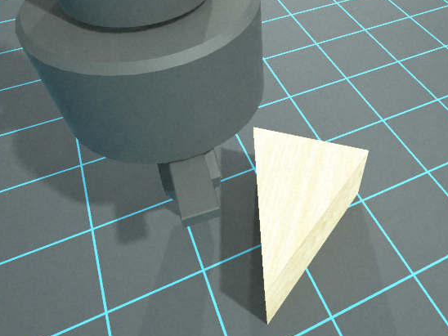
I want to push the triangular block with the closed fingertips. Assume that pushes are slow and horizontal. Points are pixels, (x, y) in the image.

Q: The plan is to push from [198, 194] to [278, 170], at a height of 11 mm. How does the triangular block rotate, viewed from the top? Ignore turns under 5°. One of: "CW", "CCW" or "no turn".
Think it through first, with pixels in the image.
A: In the image, it goes mostly right.
The center of mass is at [296, 202]. Projected to the push's height, it's at [295, 212].
The push's line passes above the center of mass.
Pushing right, above the center of mass, turns it clockwise.
Answer: CW
